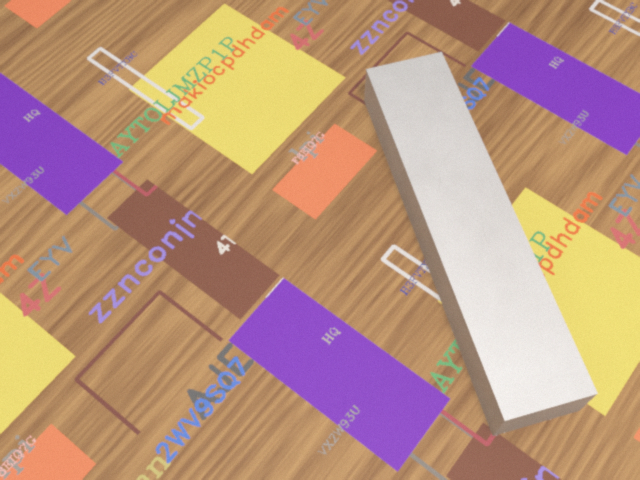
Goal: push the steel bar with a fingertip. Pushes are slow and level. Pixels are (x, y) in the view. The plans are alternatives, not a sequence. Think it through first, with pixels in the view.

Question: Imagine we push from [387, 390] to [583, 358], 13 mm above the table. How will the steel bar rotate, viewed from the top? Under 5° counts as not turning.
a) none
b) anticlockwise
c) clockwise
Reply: Center of mass: [464, 227]
Looking along the push, its line passes 71 mm right of the center of mass.
Pushing on the right turns it counterclockwise.
Answer: b

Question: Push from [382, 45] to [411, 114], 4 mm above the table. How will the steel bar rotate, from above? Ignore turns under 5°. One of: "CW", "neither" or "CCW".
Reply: Center of mass: [464, 227]
The line of the push goes through the center of mass.
That leaves almost no lever to turn it.
Answer: neither
